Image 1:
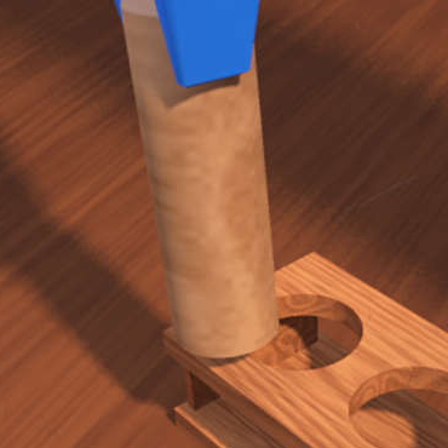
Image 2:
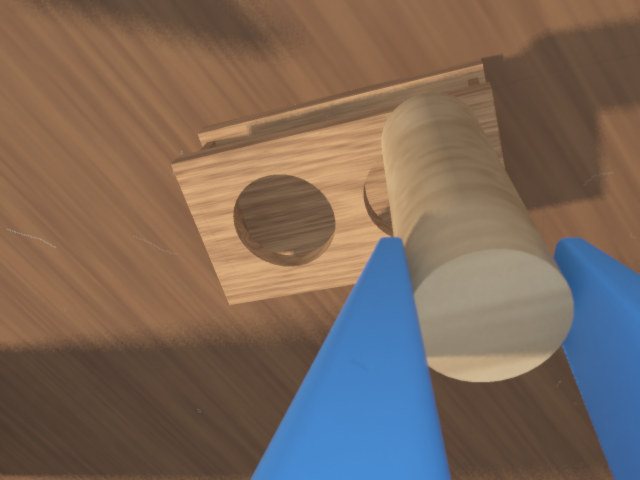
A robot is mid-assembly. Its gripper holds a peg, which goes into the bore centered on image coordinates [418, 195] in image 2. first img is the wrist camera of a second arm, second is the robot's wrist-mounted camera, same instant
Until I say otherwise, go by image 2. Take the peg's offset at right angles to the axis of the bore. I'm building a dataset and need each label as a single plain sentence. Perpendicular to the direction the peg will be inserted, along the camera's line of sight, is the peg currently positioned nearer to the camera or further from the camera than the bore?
It is positioned nearer to the camera.
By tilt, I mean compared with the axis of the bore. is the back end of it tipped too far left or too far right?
right
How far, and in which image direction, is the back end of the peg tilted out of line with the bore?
6° to the right
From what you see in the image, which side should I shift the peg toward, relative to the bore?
The left
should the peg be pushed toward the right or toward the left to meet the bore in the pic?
toward the left
